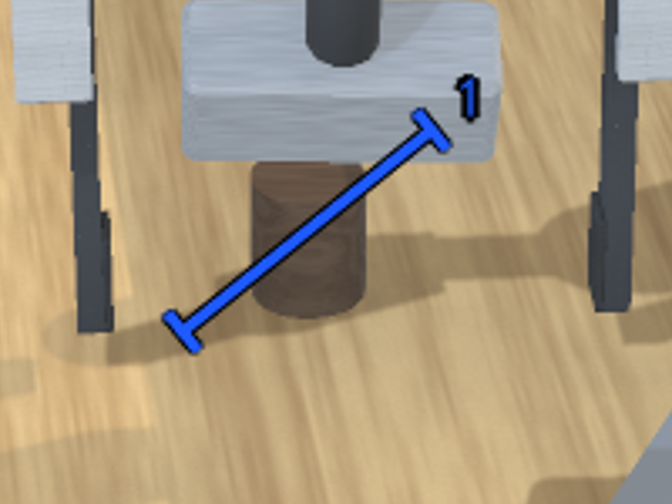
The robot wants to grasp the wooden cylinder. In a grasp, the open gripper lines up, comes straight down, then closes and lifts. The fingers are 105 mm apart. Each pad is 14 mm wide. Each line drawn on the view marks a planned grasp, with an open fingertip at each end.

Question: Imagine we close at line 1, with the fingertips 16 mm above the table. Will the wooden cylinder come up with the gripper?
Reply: Yes.
